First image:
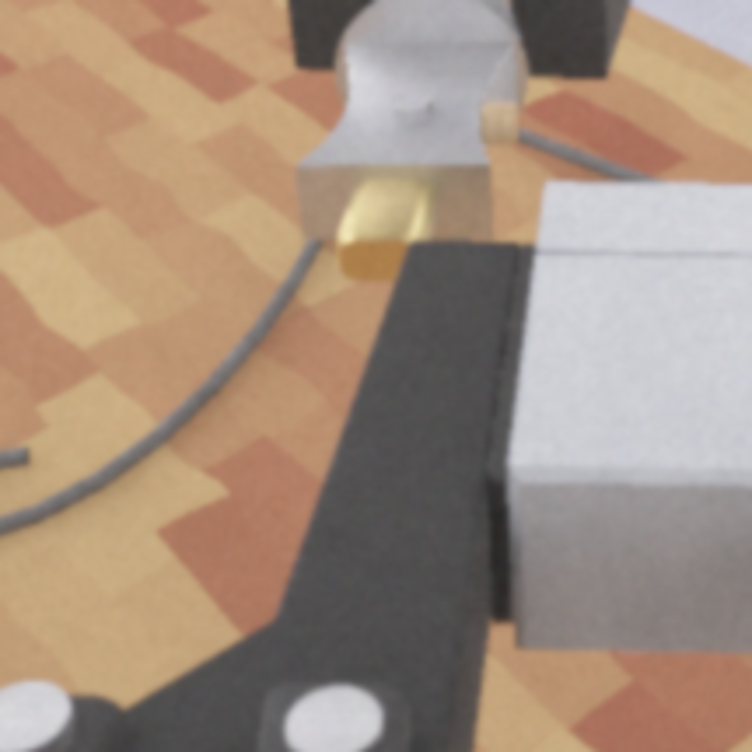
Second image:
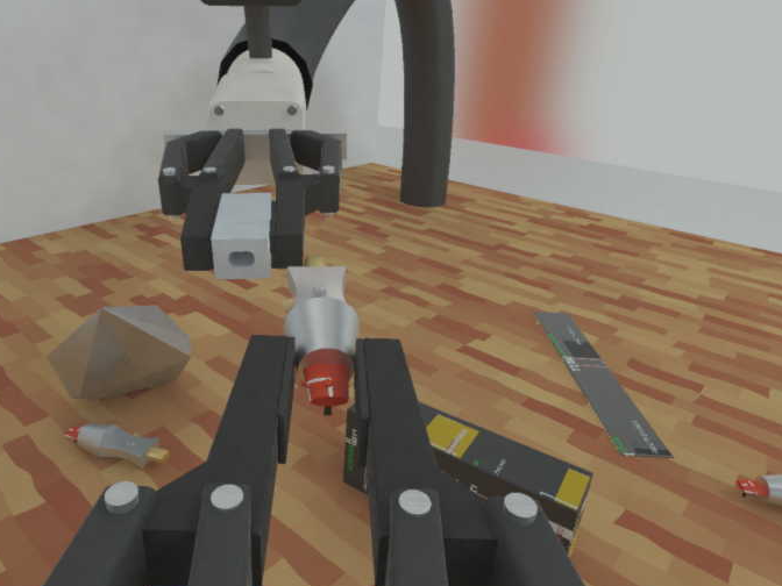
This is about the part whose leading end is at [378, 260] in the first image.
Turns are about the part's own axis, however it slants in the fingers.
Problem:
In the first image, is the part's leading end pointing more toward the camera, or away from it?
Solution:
Toward
